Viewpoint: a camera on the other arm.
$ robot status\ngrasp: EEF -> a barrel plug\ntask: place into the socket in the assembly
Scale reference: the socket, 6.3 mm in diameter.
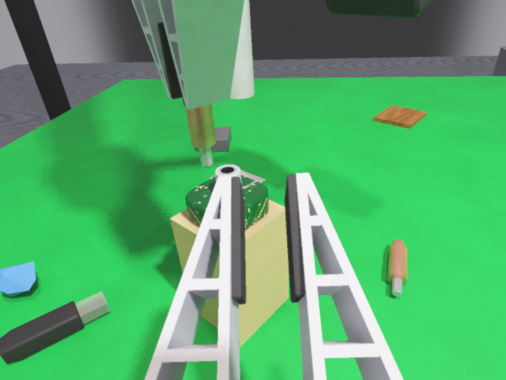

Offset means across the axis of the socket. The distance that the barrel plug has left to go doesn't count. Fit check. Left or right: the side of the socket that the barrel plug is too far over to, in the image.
Left

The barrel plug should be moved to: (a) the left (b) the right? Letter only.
b

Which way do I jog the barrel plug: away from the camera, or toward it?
toward

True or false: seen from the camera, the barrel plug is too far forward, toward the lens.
False

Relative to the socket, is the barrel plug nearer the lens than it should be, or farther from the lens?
Farther
